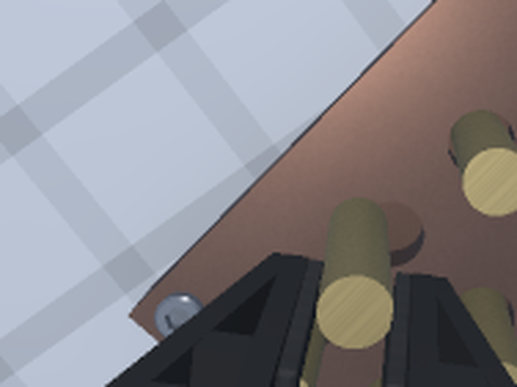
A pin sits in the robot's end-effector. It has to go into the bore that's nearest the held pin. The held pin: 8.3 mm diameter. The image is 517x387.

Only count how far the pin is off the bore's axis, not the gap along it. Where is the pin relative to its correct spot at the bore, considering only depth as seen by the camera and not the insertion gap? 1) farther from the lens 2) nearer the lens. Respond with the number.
2

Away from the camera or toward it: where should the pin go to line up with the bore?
Away from it

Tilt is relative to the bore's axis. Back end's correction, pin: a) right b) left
b

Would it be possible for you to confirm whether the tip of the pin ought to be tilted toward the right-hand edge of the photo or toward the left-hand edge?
It ought to be tilted toward the right-hand edge.

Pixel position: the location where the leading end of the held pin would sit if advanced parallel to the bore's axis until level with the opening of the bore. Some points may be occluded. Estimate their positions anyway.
(359, 218)

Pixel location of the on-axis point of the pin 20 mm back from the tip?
(356, 275)

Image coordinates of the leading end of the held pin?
(358, 225)

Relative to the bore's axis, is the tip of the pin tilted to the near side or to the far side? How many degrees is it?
0°

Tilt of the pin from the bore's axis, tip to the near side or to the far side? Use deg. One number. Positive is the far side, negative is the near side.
0

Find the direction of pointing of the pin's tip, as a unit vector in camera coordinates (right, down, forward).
[-0.11, -0.15, 0.98]

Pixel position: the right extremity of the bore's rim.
(424, 238)

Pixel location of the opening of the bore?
(390, 234)
